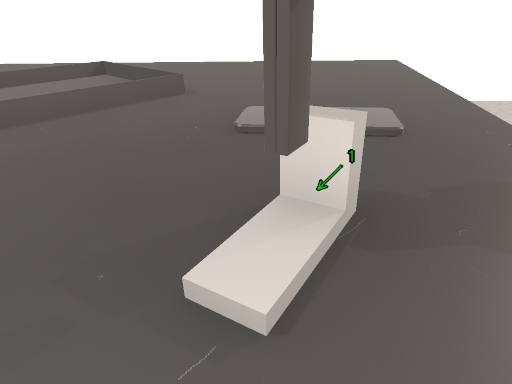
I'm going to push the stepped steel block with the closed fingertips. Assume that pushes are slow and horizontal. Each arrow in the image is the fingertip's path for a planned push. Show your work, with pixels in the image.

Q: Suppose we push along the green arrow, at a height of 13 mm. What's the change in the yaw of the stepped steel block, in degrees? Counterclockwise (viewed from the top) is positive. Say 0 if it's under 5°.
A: Center of mass: (303, 196)
Path: (341, 166) to (318, 189)
The line of the push goes through the center of mass.
That leaves almost no lever to turn it.
Answer: 0
